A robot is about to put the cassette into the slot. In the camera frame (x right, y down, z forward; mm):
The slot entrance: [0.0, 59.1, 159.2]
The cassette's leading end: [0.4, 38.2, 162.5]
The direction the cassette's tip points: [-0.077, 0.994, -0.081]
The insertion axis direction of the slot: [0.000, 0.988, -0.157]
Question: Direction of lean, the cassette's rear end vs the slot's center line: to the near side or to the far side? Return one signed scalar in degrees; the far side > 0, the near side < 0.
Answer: -4
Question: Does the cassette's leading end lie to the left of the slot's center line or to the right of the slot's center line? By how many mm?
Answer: 0 mm
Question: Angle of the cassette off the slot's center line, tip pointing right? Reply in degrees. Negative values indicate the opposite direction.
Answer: -4
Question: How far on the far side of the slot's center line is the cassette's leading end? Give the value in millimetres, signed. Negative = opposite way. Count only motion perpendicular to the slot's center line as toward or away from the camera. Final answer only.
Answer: 0
